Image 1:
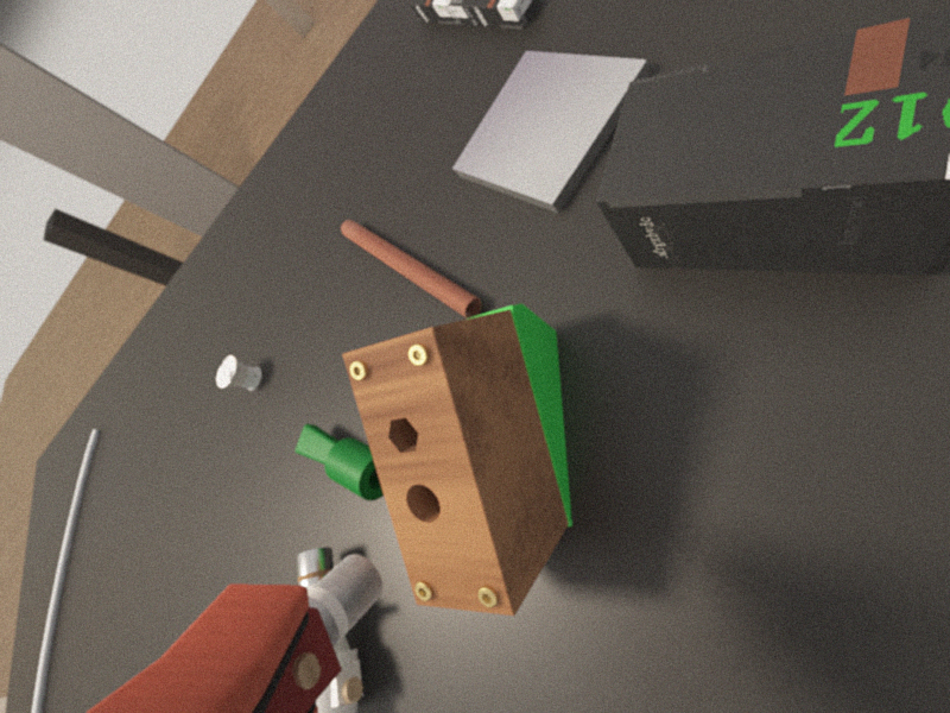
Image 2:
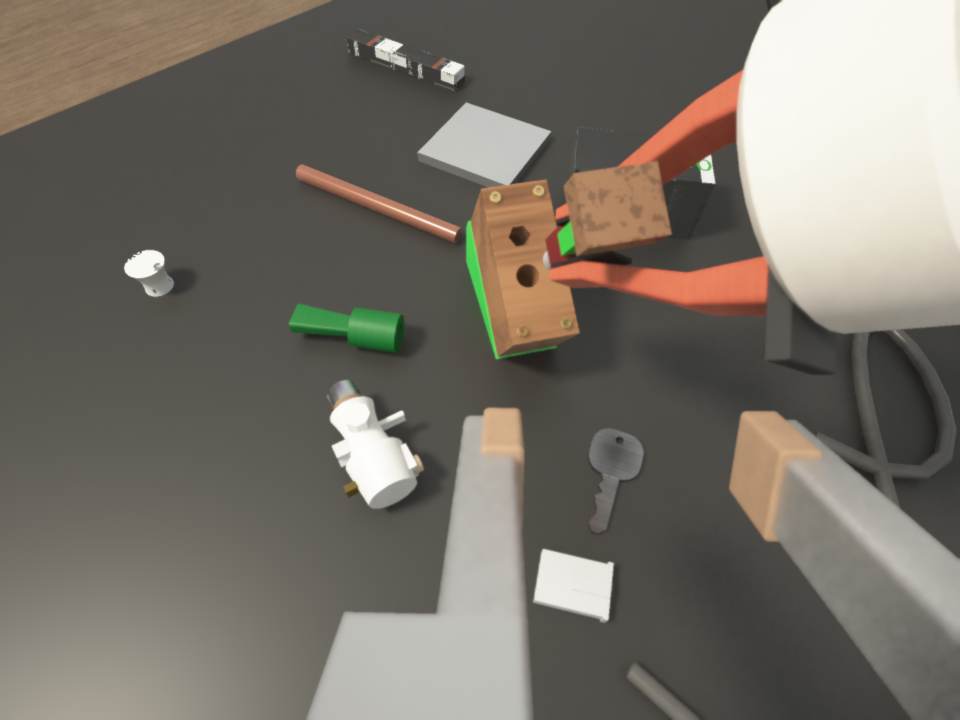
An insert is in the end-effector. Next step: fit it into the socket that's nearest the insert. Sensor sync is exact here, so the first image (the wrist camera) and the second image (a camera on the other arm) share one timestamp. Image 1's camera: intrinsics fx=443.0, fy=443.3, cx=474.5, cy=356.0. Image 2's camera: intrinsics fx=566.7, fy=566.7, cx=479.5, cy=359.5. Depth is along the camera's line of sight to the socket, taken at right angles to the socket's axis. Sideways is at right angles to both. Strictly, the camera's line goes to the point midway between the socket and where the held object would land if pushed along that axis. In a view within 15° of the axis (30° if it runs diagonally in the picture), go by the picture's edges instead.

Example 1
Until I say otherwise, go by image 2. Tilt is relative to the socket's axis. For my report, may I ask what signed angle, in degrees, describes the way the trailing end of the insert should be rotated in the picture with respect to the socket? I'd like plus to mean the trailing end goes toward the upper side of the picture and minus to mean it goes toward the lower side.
+4°
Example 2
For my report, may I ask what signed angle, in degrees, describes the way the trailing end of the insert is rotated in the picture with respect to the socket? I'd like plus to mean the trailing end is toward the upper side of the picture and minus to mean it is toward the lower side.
-4°
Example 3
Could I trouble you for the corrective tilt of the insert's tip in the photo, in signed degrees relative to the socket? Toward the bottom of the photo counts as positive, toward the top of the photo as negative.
+4°
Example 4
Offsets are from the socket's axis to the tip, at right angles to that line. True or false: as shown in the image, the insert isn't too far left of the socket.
True
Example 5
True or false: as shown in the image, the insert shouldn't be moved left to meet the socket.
False
